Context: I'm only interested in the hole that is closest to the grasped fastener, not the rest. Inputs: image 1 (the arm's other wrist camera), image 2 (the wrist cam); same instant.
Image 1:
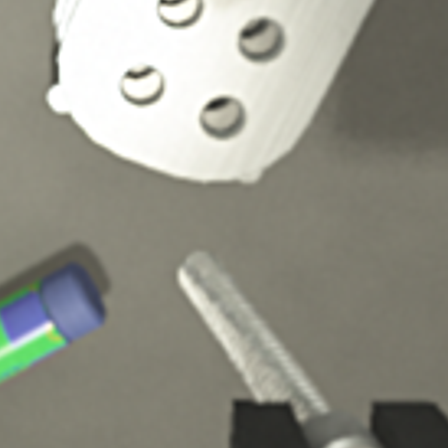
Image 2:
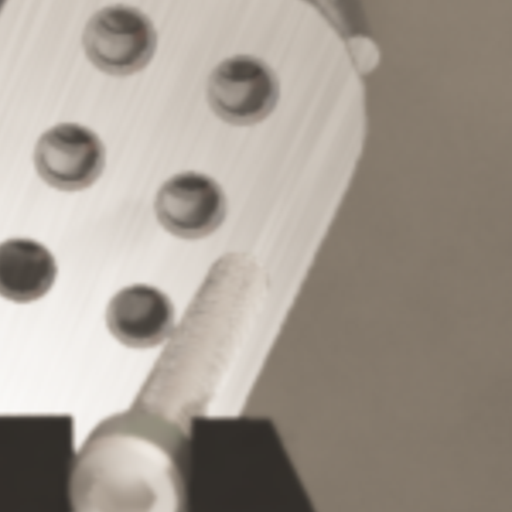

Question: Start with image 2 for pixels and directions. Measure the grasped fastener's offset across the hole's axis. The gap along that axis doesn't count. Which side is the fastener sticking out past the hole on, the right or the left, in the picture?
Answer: left
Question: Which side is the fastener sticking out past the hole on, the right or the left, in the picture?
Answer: left
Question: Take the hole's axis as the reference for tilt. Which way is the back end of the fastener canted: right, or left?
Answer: It's canted left.
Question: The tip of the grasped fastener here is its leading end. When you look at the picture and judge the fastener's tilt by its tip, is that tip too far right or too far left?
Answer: The tip is too far right.
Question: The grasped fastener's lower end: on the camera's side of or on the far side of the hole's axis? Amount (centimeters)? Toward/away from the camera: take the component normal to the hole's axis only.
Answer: 0.14 cm to the camera's side
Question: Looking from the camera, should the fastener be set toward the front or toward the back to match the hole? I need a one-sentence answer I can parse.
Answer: It should be set toward the back.
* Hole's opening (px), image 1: (142, 85)
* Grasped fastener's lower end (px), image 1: (198, 269)
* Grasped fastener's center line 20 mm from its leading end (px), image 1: (257, 352)
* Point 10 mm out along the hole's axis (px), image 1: (147, 106)
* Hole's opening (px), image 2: (242, 90)
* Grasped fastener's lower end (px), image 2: (239, 279)
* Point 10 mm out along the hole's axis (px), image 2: (245, 115)
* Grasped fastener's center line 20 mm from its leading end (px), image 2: (191, 368)
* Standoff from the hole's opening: 6.51 cm
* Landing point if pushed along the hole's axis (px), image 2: (225, 81)
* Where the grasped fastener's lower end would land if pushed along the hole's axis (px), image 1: (153, 91)
